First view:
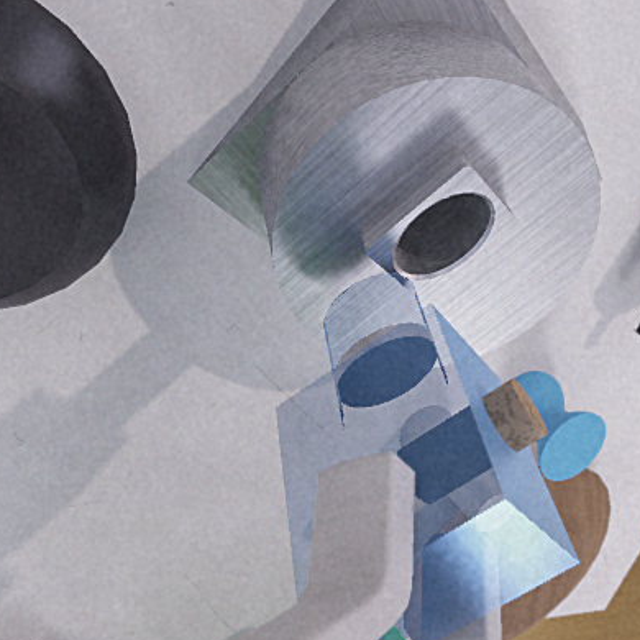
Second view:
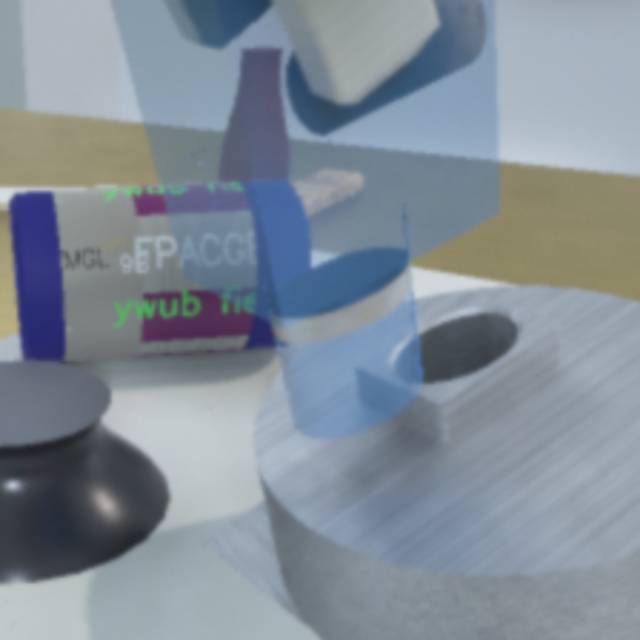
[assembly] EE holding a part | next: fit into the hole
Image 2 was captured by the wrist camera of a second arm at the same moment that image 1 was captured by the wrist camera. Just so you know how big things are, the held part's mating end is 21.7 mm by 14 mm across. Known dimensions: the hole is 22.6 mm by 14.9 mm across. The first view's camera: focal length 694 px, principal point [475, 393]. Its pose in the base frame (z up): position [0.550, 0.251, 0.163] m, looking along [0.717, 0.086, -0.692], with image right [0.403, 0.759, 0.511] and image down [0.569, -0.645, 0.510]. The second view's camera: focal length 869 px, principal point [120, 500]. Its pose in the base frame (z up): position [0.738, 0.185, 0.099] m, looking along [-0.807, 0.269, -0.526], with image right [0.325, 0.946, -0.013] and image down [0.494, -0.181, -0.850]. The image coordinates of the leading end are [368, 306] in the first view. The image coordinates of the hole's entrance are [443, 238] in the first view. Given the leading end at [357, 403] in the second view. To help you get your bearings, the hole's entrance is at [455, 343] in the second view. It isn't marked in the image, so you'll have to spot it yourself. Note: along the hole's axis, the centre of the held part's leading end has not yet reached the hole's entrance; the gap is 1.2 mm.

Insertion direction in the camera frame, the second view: [0.27, 0.73, 0.63]

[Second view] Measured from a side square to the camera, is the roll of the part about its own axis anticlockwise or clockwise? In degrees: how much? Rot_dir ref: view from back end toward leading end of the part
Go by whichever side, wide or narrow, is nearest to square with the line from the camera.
33.8° anticlockwise
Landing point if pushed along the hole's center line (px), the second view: [358, 410]

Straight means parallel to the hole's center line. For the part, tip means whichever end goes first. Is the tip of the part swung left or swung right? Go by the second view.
It's swung right.

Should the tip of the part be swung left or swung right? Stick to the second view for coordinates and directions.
It should be swung left.
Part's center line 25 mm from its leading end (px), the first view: [390, 387]
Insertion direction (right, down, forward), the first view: [-0.29, -0.71, 0.64]
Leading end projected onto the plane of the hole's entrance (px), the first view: [367, 302]

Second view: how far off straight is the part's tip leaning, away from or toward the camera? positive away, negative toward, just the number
-1.8°

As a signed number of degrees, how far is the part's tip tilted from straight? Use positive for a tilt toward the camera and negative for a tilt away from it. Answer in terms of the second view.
+1.8°
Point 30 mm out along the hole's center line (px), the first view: [489, 334]

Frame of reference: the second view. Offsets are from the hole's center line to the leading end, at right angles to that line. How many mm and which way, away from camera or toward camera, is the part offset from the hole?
15.3 mm toward the camera.

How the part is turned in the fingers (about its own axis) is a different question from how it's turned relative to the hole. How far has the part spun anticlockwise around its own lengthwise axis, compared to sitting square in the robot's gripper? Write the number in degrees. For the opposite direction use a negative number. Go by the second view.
6.2
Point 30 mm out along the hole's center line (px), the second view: [450, 163]
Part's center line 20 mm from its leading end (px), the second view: [340, 287]
